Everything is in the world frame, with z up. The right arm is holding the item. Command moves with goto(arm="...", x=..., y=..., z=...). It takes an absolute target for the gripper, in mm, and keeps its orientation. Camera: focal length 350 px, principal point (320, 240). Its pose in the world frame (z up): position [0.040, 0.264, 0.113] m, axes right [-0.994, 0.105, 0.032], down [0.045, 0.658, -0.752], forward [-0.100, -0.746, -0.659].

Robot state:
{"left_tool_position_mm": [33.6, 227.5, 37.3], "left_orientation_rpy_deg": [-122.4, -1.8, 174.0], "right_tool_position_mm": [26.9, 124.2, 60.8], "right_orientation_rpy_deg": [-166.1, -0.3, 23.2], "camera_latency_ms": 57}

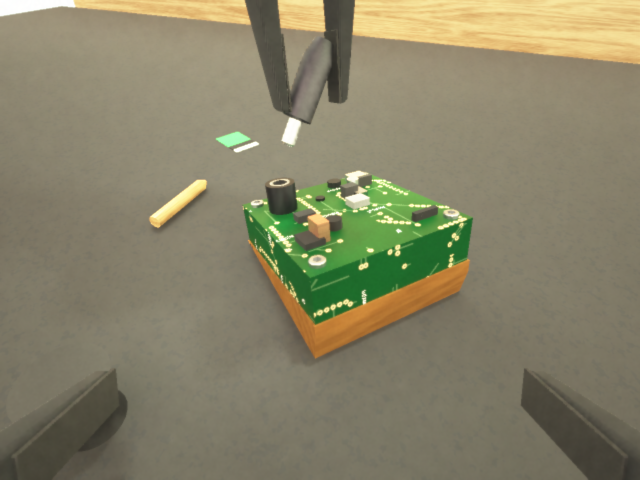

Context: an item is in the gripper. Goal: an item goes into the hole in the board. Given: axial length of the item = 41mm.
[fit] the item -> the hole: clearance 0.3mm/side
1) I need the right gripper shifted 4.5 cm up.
goto(arm="right", x=26.9, y=124.2, z=105.8)
